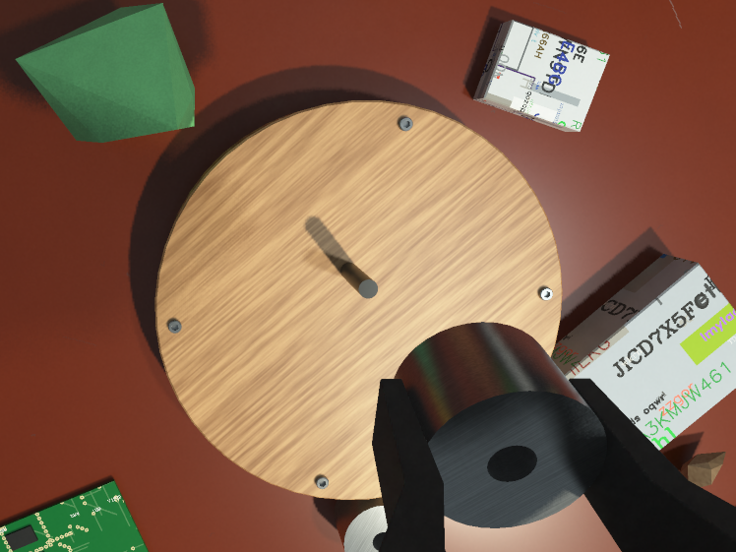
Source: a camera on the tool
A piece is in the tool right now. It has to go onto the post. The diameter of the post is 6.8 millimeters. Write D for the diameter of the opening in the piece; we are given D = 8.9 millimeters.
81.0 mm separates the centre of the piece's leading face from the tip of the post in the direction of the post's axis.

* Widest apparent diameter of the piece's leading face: 162 px
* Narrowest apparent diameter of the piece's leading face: 120 px
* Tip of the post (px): [368, 289]
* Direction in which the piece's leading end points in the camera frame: [-0.01, -0.41, 0.91]
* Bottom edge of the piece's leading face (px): [457, 446]
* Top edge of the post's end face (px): [368, 279]
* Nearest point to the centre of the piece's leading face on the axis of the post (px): [472, 387]
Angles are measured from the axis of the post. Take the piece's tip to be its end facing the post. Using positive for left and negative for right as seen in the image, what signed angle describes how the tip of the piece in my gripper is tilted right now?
-2°
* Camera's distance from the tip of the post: 21.3 cm
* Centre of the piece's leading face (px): [469, 387]
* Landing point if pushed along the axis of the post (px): [366, 289]
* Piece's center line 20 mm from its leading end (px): [511, 462]
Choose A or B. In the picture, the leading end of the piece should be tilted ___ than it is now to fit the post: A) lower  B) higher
A
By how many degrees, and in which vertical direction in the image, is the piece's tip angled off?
17° up
